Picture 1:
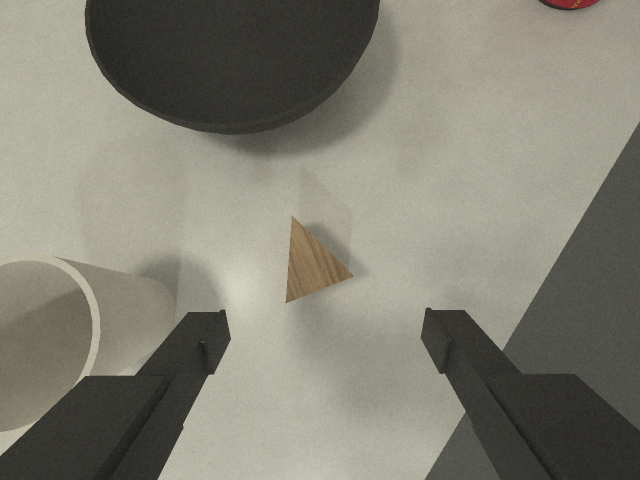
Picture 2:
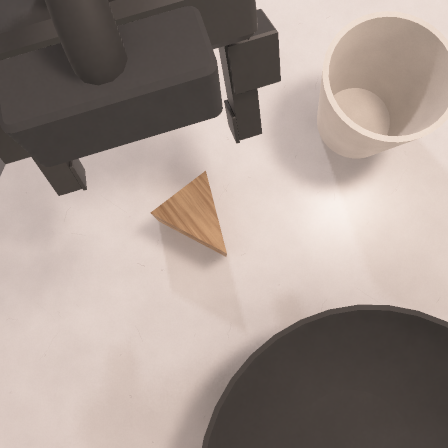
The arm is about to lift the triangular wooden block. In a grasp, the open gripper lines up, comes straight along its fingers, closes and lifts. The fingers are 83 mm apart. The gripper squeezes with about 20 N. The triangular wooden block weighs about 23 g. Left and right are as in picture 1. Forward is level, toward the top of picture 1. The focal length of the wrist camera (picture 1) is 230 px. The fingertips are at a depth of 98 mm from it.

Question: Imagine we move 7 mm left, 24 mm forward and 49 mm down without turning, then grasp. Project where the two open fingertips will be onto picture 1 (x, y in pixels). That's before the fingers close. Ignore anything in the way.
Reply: (250, 270) and (377, 269)

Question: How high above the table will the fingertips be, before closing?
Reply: 24 mm

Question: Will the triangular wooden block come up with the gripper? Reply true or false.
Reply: true

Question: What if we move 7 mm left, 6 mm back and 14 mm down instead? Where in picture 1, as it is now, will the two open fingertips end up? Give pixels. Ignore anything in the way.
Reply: (224, 332) and (396, 331)

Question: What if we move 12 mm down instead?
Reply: (239, 319) and (411, 317)

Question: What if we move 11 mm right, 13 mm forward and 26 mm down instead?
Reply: (269, 289) and (421, 287)

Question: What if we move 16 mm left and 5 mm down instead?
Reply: (198, 322) and (382, 320)
